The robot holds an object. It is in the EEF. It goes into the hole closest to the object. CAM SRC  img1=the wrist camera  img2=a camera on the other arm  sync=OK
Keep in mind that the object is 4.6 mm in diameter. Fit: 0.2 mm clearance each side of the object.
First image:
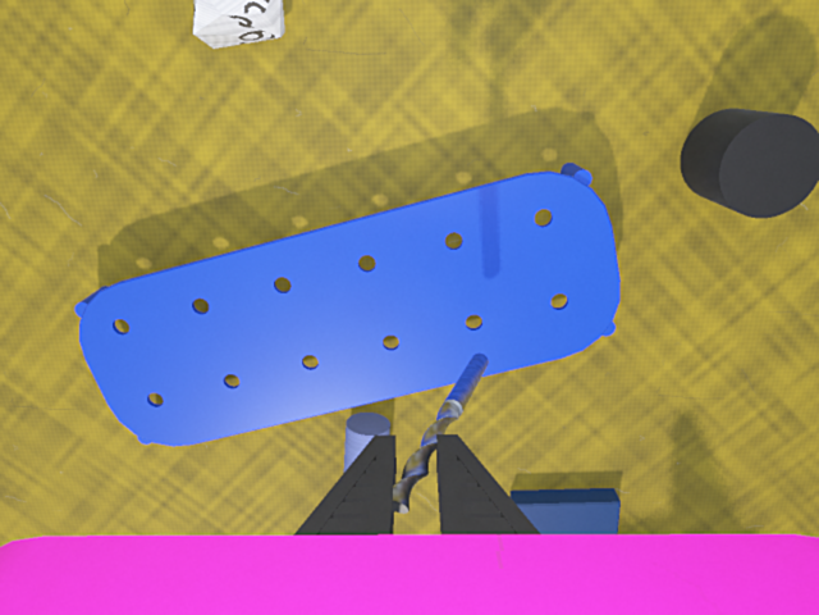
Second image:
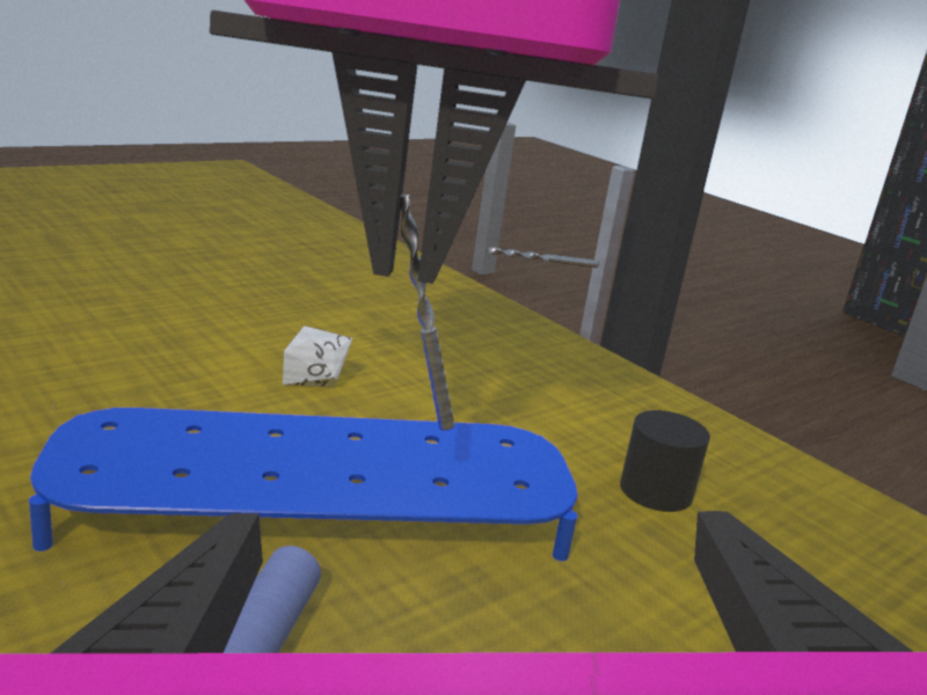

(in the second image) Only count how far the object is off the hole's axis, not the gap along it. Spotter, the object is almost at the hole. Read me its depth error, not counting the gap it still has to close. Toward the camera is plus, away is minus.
+2.8 mm

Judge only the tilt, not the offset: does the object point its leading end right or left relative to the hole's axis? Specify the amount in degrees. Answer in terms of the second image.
17° right

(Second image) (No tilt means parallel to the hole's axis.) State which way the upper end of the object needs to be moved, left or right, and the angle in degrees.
Right, 17 degrees

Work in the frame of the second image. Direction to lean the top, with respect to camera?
Toward the camera.

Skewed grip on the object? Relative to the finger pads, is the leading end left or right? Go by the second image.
right

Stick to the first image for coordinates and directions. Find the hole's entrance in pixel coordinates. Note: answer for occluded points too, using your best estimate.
[473, 322]

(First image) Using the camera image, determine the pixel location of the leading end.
[480, 360]

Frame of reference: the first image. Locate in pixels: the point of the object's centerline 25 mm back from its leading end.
[457, 399]

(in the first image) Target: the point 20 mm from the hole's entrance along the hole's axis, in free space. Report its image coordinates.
[480, 351]

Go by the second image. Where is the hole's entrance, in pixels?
[440, 481]

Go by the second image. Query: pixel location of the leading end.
[447, 428]

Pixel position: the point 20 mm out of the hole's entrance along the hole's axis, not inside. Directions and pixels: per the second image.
[448, 423]

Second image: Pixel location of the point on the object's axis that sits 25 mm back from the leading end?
[431, 346]

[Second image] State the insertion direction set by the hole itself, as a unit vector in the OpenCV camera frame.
[-0.13, 0.91, 0.40]

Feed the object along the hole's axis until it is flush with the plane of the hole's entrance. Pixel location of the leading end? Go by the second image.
[439, 486]

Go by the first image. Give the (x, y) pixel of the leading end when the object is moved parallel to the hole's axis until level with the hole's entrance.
[473, 331]
